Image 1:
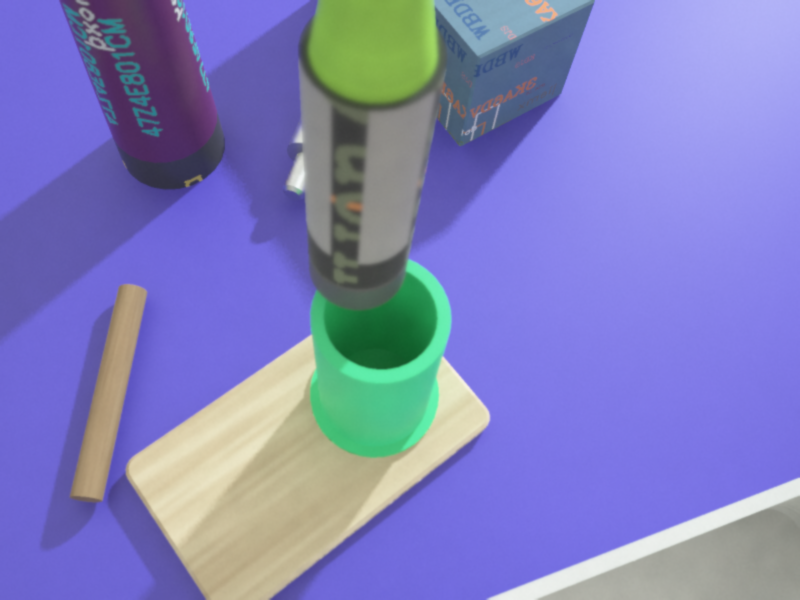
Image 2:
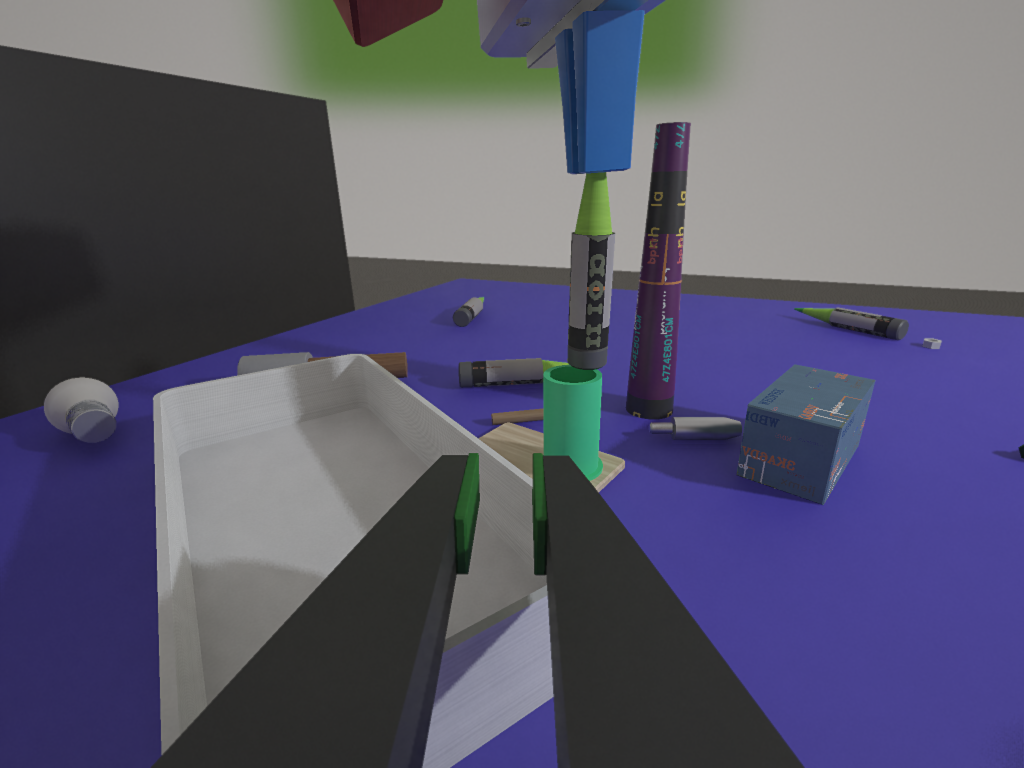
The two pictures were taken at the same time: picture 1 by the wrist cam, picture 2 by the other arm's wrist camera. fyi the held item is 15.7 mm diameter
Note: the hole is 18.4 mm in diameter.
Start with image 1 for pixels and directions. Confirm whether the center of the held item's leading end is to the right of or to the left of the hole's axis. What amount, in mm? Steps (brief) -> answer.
Lower end at (357, 268), hole at (380, 316)
Gap along the axis ≈ 2.2 mm
Pushed straight in, it lands at (357, 274)
Its miss has a component of 25.2 px to the left
Scale that way ≈ 6.14 px/mm
Offset = 25.2 / 6.14 = 4.1 mm
Answer: left, 4.1 mm

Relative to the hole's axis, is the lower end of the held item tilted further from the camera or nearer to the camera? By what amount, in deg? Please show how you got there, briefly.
Lower end at (357, 268)
50 mm back along its center line: (373, 53)
If it were straight, that would be at (359, 54)
The difference has a component of 2.0 px further from the camera
At about 7.42 px/mm, that's 2.0 / 7.42 = 0.3 mm
Its top leans asin(0.3 / 50) = 0° that way
Answer: 0°

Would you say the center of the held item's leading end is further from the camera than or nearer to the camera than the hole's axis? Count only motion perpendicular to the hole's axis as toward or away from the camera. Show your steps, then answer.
Image 1: lower end at (357, 268), hole at (380, 316)
Image 2: lower end at (586, 363), hole at (572, 374)
Let g be the gap along the axis, d the offset away from image 1's camera, and s the offset to the right in image 1
s ≈ -4.1 mm
In image 1 it looks 7.4 mm out along the axis: 0.4 g + 0.92 d + 0.04 s = 7.4
In image 2 it looks 4.3 mm out along the axis: 0.94 g + 0.12 d - 0.33 s = 4.3
Solving: g = 2.2 mm, d = 7.3 mm
Answer: further

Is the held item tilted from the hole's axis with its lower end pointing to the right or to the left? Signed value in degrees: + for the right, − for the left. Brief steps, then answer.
Lower end at (357, 268)
50 mm back along its center line: (373, 53)
If it were straight, that would be at (359, 54)
The difference has a component of 13.4 px to the right
At about 9.5 px/mm, that's 13.4 / 9.5 = 1.4 mm
Its top leans asin(1.4 / 50) = 2° that way, so its lower end points to the left
Answer: -2
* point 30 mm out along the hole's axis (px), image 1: (388, 222)
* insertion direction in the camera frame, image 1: [-0.05, 0.41, 0.91]
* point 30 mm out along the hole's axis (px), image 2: (574, 298)
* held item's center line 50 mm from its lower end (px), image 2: (593, 234)
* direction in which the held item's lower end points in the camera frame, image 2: [0.01, 0.92, 0.39]
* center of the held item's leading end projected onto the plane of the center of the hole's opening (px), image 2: (586, 369)

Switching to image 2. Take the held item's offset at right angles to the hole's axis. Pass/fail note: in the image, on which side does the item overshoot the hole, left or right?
Right

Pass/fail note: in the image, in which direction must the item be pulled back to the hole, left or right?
Left
